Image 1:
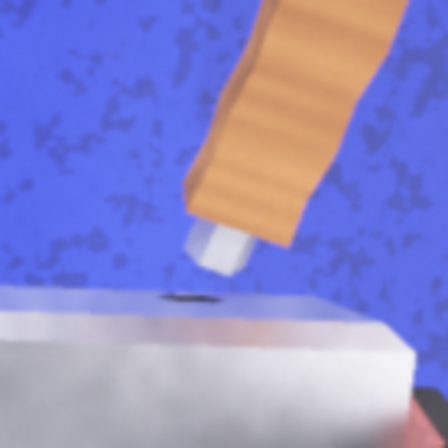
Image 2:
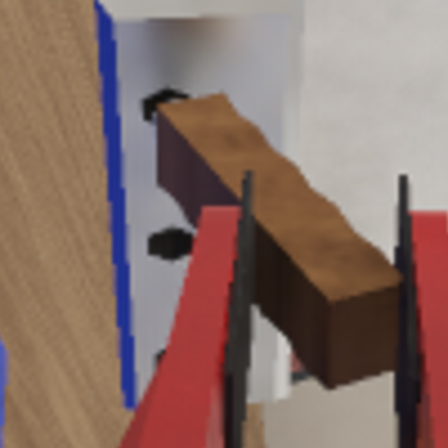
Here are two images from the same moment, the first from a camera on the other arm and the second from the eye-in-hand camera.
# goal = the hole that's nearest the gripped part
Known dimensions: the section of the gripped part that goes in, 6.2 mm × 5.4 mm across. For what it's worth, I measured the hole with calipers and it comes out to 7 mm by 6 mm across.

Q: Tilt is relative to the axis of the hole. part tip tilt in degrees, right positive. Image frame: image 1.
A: -19.2
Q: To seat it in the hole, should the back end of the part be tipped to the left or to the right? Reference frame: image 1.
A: left
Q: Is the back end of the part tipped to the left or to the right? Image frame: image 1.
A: right
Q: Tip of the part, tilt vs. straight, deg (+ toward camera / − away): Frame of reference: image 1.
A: -17.3°
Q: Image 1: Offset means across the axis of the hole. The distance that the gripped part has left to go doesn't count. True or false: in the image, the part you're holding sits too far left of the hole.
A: False
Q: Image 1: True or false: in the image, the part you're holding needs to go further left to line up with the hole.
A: True
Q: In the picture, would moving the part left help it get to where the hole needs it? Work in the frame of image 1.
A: Yes
